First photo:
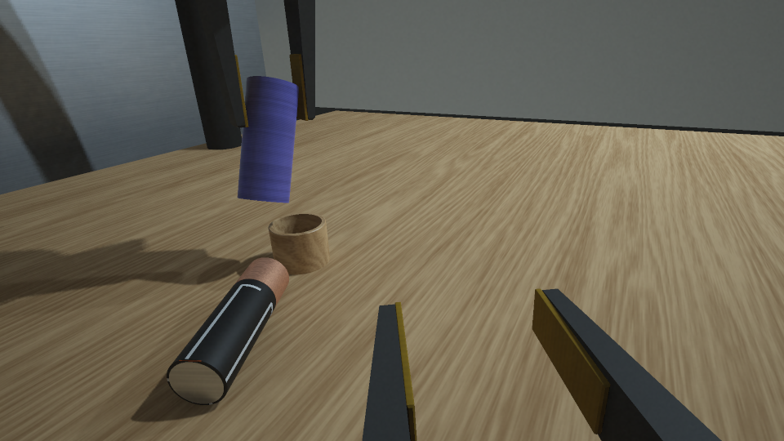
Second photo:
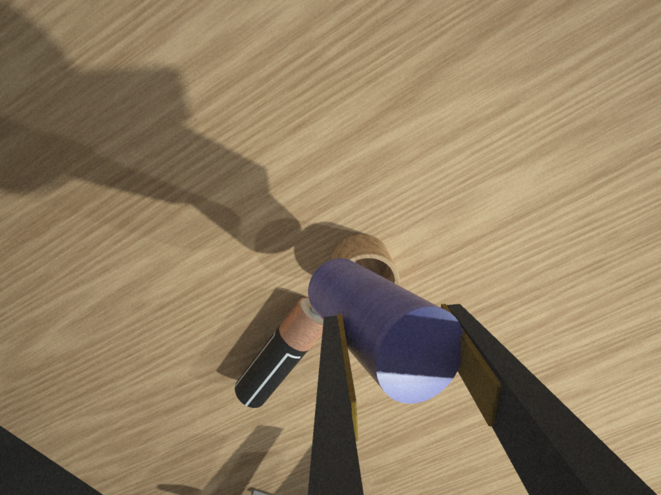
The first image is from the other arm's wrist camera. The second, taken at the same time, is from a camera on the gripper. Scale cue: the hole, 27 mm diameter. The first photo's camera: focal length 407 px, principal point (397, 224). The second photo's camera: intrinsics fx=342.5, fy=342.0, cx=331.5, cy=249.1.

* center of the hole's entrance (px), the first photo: (297, 223)
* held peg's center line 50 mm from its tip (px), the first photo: (271, 106)
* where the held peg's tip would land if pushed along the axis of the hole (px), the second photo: (336, 272)
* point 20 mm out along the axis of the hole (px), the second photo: (373, 307)

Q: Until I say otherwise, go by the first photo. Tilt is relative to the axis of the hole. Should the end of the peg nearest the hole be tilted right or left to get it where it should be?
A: right
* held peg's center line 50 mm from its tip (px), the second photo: (399, 337)
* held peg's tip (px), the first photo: (263, 200)
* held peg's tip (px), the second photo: (338, 288)
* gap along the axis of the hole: 15.0 mm
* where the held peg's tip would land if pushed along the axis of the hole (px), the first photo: (268, 225)
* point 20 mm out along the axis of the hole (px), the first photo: (292, 189)

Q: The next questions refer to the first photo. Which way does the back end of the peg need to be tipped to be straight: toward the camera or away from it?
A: The back end needs to be tipped toward the camera.

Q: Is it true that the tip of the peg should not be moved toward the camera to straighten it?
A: Yes
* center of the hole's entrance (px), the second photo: (366, 283)

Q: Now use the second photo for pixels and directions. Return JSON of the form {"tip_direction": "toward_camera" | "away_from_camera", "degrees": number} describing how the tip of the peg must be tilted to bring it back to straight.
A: {"tip_direction": "toward_camera", "degrees": 10}

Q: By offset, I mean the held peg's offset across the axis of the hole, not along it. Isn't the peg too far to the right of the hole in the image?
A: No
